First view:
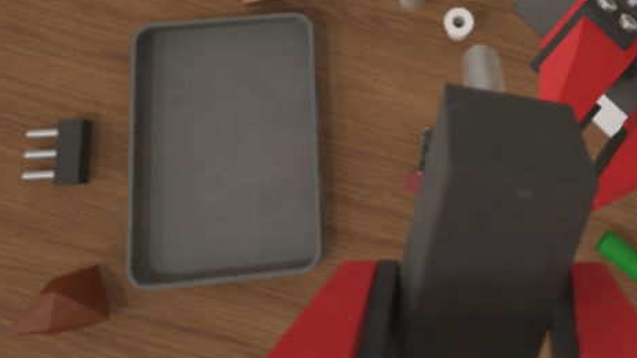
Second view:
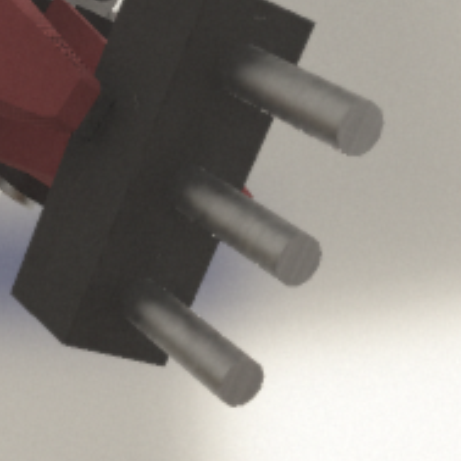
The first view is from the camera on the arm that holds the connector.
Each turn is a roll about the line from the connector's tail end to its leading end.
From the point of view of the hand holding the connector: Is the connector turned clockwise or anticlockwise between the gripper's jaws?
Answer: Clockwise
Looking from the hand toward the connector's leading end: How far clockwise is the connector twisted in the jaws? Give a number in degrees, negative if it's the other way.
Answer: 14
